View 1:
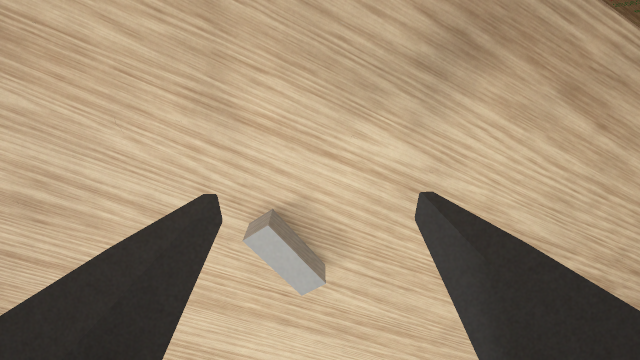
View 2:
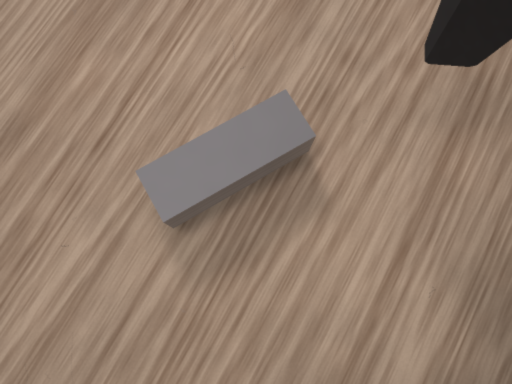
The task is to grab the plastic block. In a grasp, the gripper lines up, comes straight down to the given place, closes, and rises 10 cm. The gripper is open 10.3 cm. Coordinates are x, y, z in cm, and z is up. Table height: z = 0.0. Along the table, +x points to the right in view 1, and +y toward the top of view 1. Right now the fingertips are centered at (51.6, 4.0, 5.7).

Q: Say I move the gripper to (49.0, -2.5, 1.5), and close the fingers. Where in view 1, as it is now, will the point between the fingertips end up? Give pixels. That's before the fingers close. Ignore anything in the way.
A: (285, 246)

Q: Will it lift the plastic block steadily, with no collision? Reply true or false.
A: true
